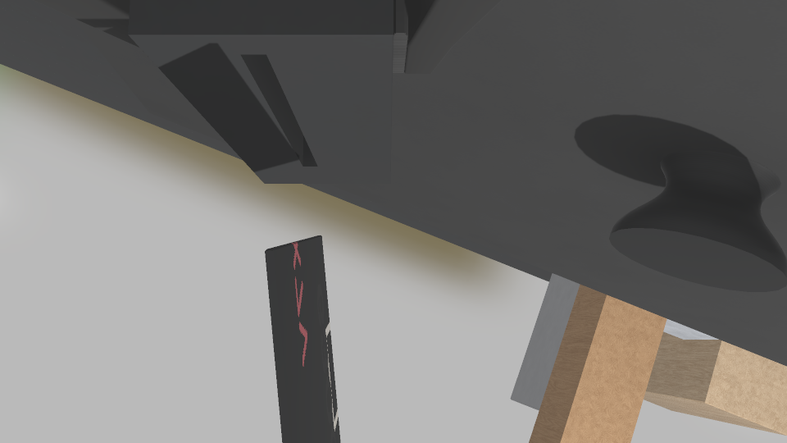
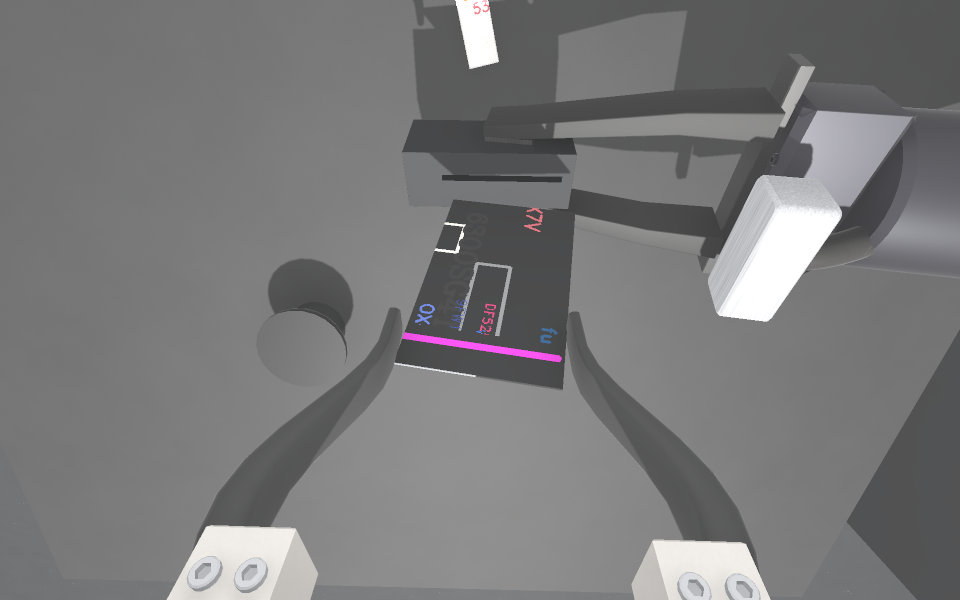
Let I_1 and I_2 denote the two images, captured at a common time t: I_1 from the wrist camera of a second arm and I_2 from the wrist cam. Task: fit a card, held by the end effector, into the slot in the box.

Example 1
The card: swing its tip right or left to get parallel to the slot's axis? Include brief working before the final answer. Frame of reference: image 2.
Tip at (513, 206)
50 mm back along its center line: (494, 290)
If it were straight, that would be at (516, 283)
The difference has a component of 21.6 px left
At about 2.76 px/mm, that's 21.6 / 2.76 = 7.8 mm
Its back end leans asin(7.8 / 50) = 9° that way, so its tip points right
Answer: left
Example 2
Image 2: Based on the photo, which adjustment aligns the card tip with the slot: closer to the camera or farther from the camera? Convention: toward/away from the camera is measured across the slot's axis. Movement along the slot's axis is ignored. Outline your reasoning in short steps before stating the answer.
Image 2: tip at (513, 206), slot at (501, 178)
Image 1: tip at (301, 240), slot at (289, 125)
Let g be the gap along the axis, d the offset away from image 2's camera, and s the offset to the right in image 2
s ≈ 5.0 mm
In image 2 it looks 11.9 mm out along the axis: 0.49 g + 0.87 d - 0.02 s = 11.9
In image 1 it looks 16.4 mm out along the axis: 0.96 g - 0.06 d - 0.28 s = 16.4
Solving: g = 18.7 mm, d = 3.2 mm
Answer: closer
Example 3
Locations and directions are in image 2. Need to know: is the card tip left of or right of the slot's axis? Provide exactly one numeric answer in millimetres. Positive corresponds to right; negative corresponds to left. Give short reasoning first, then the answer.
Tip at (513, 206), slot at (501, 178)
Gap along the axis ≈ 18.7 mm
Pushed straight in, it lands at (512, 184)
Its miss has a component of 10.6 px right
Scale that way ≈ 2.13 px/mm
Offset = 10.6 / 2.13 = 5.0 mm
Answer: +5.0
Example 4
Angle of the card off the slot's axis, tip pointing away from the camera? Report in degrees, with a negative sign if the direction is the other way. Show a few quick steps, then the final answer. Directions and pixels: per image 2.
If it were straight, the card would be seen about 33° from end-on
It's seen about 38° from end-on
Its back end leans 38 - 33 = 5° farther from the camera, so its tip points closer to the camera
Answer: -5
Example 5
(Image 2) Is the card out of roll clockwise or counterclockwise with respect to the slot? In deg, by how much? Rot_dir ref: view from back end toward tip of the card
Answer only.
0 deg
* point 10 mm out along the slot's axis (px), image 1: (288, 188)
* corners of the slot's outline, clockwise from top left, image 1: (240, 54), (266, 54), (317, 166), (302, 166)
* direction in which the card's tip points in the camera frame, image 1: [-0.09, -1.00, 0.00]
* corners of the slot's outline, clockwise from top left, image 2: (441, 174), (562, 176), (561, 182), (442, 180)
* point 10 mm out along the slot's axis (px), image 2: (501, 189)
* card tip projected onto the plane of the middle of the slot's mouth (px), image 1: (303, 115)
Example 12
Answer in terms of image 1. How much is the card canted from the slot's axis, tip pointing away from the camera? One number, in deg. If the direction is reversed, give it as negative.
-8
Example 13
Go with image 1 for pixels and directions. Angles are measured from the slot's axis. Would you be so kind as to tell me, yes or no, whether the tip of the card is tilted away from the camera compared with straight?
No
